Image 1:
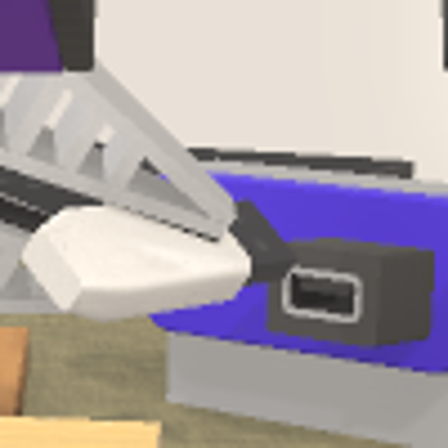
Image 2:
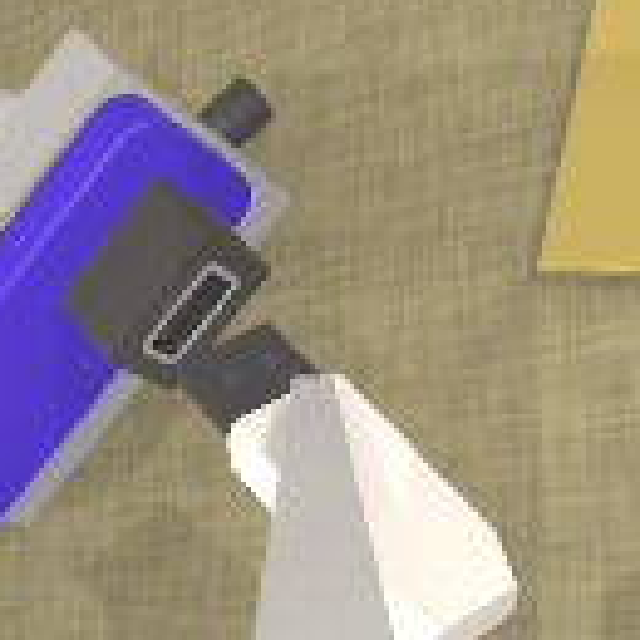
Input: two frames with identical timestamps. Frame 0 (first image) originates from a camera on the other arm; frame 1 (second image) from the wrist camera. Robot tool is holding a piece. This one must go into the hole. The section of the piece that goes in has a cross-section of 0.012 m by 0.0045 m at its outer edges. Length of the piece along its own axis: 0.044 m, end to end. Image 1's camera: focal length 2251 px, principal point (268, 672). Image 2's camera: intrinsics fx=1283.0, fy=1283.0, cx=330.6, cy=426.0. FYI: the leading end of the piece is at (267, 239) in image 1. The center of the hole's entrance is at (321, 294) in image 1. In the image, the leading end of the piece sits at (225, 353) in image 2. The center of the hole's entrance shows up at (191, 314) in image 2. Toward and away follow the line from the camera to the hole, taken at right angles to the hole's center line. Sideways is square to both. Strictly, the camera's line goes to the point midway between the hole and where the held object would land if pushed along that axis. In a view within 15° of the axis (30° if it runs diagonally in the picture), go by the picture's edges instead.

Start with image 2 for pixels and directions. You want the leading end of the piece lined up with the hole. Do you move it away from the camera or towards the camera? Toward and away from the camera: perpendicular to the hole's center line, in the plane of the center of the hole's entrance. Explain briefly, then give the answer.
Image 2: tip at (225, 353), hole at (191, 314)
Image 1: tip at (267, 239), hole at (321, 294)
Let g be the gap along the axis, d the offset away from image 2's camera, and s the offset to the right in image 2
s ≈ -0.1 mm
In image 2 it looks 5.9 mm out along the axis: 0.75 g + 0.66 d = 5.9
In image 1 it looks -8.7 mm across the axis (down is positive): 0.9 d + 0.43 s = -8.7
Solving: g = 16.3 mm, d = -9.6 mm
Final answer: Away
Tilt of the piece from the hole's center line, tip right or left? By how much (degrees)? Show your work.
Tip at (225, 353)
30 mm back along its center line: (384, 526)
If it were straight, that would be at (379, 526)
The difference has a component of 3.3 px right
At about 9.87 px/mm, that's 3.3 / 9.87 = 0.3 mm
Its rear end leans asin(0.3 / 30) = 1° that way, so its tip points left
Final answer: Left, 1°
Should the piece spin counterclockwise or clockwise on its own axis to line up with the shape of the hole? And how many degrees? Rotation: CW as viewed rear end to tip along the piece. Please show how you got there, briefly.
Across its tip, its midline runs from (180, 375) to (269, 332)
Matched to the hole, that would run from (192, 393) to (258, 313)
So it's rolled about 40° clockwise
Final answer: Counterclockwise, 40°
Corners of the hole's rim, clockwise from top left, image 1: (289, 273), (355, 282), (354, 316), (288, 306)
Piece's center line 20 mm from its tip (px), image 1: (175, 252)
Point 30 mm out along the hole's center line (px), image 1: (191, 311)
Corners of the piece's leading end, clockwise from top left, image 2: (178, 361), (268, 318), (269, 346), (181, 389)
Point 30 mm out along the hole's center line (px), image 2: (323, 462)
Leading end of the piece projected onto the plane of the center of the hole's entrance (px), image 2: (155, 275)
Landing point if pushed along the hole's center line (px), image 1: (335, 233)
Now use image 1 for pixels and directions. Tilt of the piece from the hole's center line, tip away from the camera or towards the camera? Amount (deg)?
0°
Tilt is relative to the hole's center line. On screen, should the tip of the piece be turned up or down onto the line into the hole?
down
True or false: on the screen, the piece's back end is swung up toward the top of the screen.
False
